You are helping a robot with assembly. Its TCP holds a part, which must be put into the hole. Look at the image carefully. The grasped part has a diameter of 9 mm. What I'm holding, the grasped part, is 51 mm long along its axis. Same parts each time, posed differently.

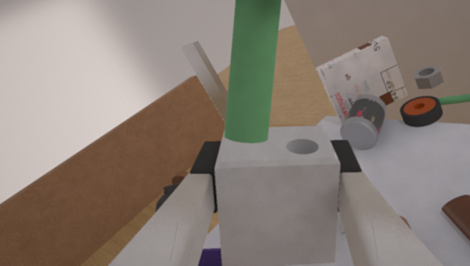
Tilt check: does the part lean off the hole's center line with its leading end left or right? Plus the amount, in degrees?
6.2 degrees left
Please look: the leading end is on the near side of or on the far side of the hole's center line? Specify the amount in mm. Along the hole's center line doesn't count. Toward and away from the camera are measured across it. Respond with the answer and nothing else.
23 mm to the near side
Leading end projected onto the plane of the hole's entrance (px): [248, 195]
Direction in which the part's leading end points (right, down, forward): [-0.10, 0.99, 0.10]

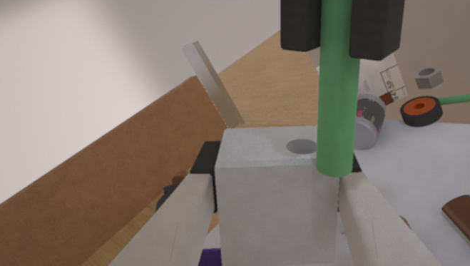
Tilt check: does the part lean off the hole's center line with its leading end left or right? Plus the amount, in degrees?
0.2 degrees left
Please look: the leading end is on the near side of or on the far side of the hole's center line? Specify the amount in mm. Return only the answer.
11 mm to the near side
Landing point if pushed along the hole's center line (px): [333, 167]
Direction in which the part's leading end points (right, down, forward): [0.00, 0.95, 0.31]

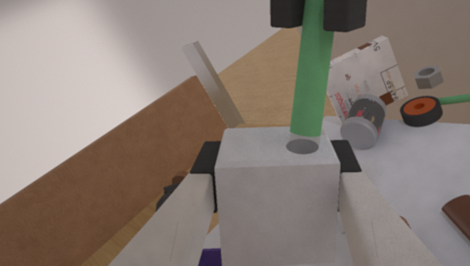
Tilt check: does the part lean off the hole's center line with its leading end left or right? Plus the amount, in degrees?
6.1 degrees left
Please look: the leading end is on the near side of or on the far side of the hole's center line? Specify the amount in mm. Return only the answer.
1 mm to the far side
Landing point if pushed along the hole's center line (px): [304, 143]
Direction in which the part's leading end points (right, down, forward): [-0.12, 0.99, 0.10]

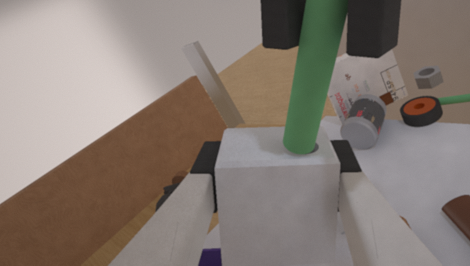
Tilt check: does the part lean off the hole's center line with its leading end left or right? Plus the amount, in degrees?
8.3 degrees left
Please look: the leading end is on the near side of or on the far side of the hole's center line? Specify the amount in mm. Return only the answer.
2 mm to the near side
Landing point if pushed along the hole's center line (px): [298, 149]
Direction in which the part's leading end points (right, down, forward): [-0.12, 0.82, 0.56]

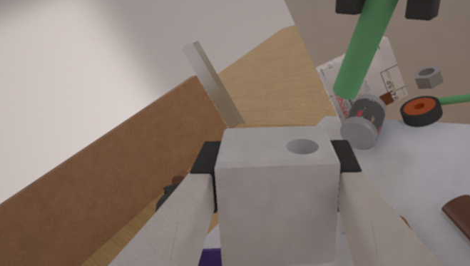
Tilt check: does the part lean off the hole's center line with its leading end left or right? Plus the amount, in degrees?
14.9 degrees left
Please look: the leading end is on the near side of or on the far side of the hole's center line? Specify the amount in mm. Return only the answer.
29 mm to the far side
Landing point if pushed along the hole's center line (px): [343, 111]
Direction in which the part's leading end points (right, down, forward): [-0.21, 0.80, 0.57]

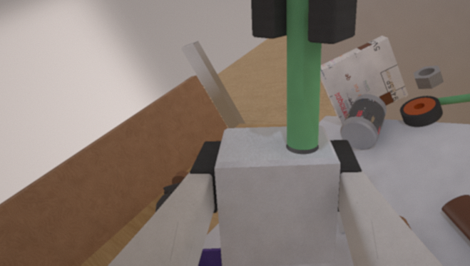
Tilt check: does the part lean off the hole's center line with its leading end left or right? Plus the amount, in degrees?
0.0 degrees
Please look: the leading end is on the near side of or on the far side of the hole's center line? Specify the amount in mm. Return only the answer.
0 mm
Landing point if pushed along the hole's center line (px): [302, 146]
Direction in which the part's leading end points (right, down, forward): [0.00, 0.95, 0.31]

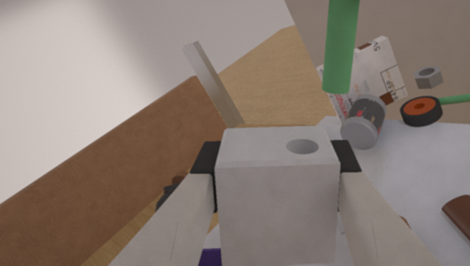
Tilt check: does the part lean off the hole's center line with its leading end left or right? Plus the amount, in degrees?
2.6 degrees left
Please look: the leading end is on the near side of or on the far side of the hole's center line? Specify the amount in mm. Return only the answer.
19 mm to the far side
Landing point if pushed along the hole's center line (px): [333, 121]
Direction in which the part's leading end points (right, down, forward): [-0.04, 0.94, 0.35]

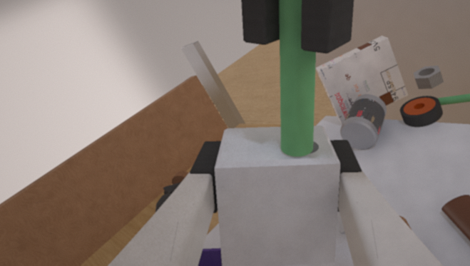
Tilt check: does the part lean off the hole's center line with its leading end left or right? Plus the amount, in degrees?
0.0 degrees
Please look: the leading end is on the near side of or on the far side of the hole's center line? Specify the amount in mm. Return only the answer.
2 mm to the near side
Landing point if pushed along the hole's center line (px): [296, 150]
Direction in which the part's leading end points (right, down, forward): [0.01, 0.93, 0.37]
